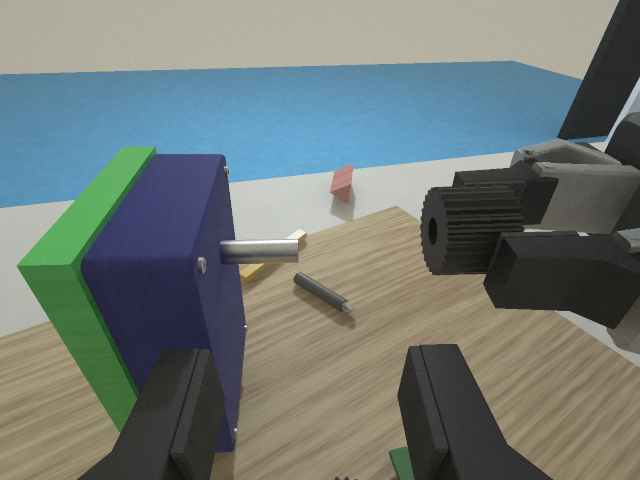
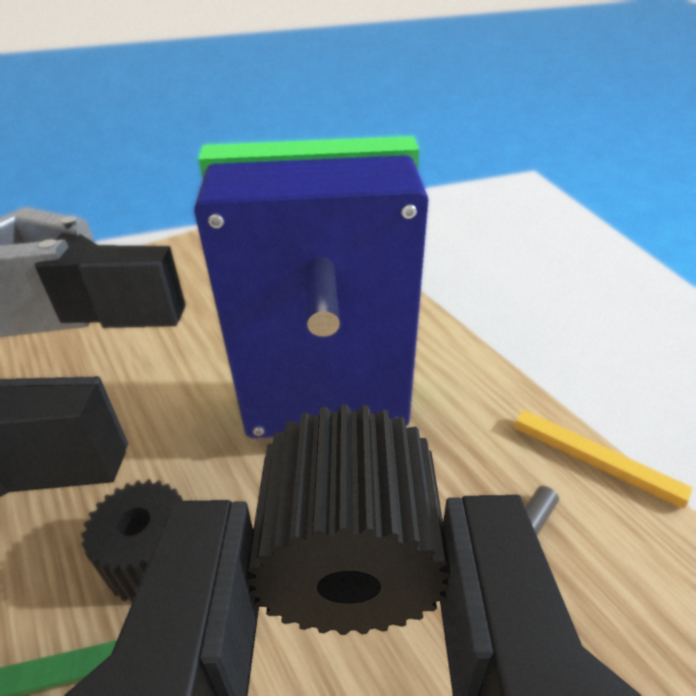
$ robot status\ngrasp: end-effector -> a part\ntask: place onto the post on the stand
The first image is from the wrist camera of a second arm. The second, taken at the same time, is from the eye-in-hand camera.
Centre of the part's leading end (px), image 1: (432, 231)
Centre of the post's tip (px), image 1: (297, 250)
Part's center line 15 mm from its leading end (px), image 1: (475, 230)
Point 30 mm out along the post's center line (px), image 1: (384, 249)
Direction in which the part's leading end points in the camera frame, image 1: [-1.00, 0.03, 0.01]
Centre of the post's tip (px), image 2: (323, 324)
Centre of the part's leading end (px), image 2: (348, 464)
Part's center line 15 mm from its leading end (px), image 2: (348, 539)
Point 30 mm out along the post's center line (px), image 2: (328, 413)
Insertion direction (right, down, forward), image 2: [-0.08, -0.66, 0.75]
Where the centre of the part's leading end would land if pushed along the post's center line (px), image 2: (334, 307)
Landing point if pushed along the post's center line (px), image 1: (297, 233)
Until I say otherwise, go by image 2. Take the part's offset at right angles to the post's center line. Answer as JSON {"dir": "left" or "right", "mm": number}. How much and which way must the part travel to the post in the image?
{"dir": "left", "mm": 3.1}
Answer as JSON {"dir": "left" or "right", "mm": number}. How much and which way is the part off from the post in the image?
{"dir": "right", "mm": 3.1}
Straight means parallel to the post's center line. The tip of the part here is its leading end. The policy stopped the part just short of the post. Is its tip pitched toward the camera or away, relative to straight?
Its tip is pitched away from the camera.
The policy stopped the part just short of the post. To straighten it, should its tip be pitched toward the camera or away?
Its tip should be pitched toward the camera.
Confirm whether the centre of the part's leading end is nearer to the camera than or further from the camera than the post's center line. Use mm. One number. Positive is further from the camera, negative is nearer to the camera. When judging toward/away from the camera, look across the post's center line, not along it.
-5.0
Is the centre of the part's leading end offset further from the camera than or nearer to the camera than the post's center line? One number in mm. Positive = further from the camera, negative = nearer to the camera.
-5.0
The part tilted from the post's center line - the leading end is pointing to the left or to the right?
Right
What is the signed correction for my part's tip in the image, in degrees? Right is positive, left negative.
-4°
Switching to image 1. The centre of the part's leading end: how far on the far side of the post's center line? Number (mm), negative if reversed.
-0.5
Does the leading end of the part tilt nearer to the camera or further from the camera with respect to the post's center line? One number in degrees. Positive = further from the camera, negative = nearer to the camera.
5
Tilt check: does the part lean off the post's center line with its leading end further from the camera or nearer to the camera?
Further
